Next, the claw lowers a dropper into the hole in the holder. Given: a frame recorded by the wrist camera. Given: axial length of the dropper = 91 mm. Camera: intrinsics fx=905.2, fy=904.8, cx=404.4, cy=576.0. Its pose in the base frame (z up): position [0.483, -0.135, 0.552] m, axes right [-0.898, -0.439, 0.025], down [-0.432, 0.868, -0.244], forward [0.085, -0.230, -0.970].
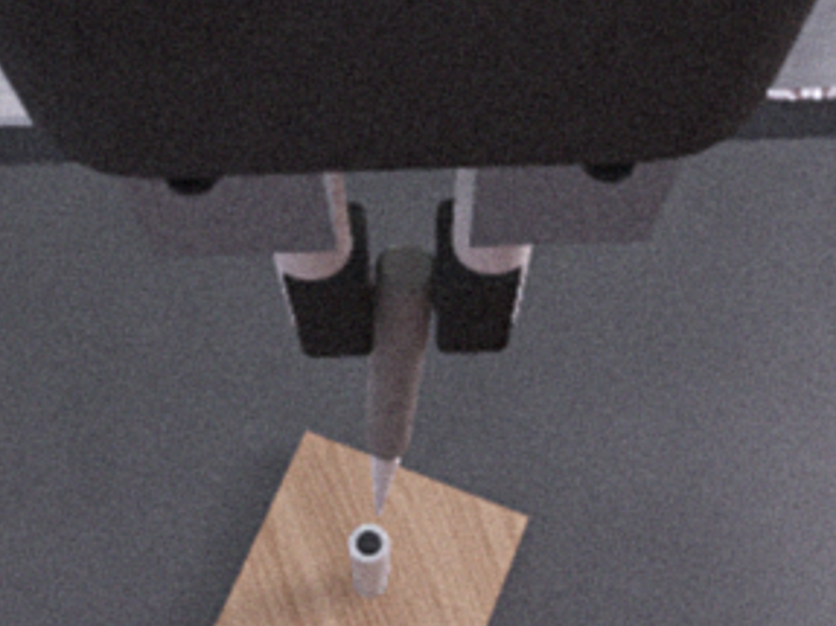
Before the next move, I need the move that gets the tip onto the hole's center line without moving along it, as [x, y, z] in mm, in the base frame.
[2.4, 0.8, 0.0]

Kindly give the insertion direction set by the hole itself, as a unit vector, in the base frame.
[0.00, 0.00, -1.00]

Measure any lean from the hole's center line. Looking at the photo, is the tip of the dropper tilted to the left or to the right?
To the left.

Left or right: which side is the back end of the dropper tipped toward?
Right

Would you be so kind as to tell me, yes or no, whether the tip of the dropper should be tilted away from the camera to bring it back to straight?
Yes

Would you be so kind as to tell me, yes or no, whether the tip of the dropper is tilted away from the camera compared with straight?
No

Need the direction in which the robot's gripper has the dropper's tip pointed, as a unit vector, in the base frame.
[0.02, 0.06, -1.00]

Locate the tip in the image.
(378, 513)

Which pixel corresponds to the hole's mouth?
(368, 543)

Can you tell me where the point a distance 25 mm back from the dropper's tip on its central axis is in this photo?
(383, 468)

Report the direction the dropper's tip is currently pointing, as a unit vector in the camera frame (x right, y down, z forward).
[-0.07, 0.29, 0.95]

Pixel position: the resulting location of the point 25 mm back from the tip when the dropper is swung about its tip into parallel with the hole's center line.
(378, 474)

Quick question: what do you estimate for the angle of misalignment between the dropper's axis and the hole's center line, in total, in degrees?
4
